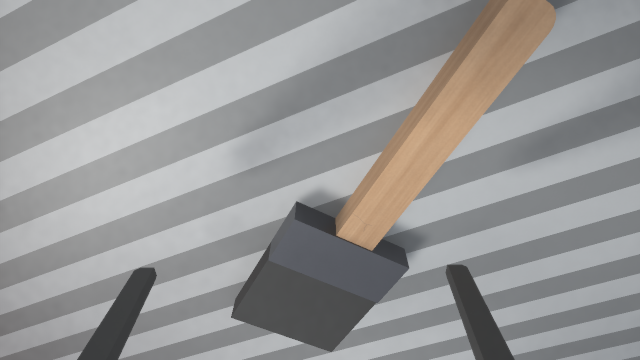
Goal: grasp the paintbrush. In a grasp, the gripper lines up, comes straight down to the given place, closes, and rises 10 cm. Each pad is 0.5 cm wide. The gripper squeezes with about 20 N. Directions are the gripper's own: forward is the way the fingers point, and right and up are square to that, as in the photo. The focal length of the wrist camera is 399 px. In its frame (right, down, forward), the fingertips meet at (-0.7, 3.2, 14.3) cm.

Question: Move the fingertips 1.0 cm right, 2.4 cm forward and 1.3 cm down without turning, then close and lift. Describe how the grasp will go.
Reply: The fingers miss it, and close on air.

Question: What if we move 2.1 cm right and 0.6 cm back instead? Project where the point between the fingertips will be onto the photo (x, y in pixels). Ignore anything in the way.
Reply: (359, 281)

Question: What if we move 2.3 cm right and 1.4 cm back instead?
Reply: (369, 299)
